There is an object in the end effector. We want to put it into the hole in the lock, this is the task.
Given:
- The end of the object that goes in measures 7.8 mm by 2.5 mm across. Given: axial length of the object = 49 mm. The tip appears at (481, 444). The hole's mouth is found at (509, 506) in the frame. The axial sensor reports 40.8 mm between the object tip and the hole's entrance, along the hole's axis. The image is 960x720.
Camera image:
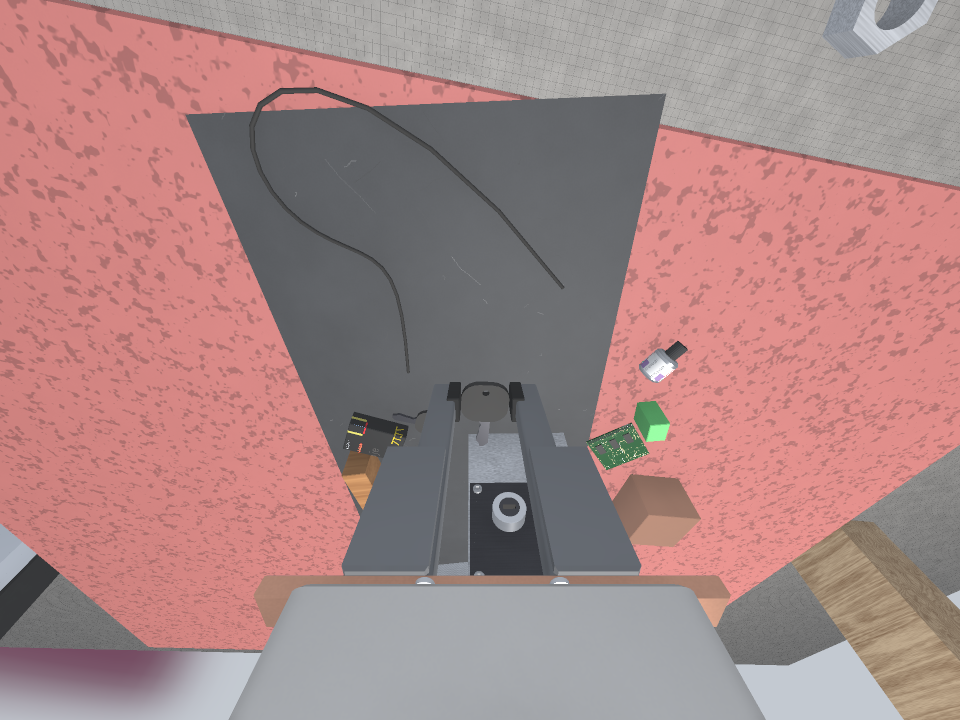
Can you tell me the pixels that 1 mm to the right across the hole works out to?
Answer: 1.5

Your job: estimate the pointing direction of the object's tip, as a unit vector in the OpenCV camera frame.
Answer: [-0.06, 0.83, 0.56]

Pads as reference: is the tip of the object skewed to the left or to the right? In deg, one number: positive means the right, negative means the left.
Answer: -3

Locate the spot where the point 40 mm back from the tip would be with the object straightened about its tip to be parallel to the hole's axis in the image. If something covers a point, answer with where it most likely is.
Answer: (481, 397)

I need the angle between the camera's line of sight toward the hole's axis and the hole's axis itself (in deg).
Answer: 32 deg

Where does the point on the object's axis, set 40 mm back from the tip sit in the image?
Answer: (485, 395)

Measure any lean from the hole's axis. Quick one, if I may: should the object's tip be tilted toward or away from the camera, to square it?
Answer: Away

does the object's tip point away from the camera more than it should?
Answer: no

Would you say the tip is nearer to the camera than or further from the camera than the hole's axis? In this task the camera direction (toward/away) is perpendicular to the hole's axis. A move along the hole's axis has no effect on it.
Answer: Further

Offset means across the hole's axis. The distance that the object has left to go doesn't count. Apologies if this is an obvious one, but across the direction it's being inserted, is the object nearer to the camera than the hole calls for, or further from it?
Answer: further

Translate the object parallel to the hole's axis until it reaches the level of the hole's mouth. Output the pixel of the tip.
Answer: (480, 483)

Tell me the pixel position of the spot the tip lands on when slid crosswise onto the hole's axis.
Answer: (513, 467)

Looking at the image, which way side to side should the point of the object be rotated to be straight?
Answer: Right
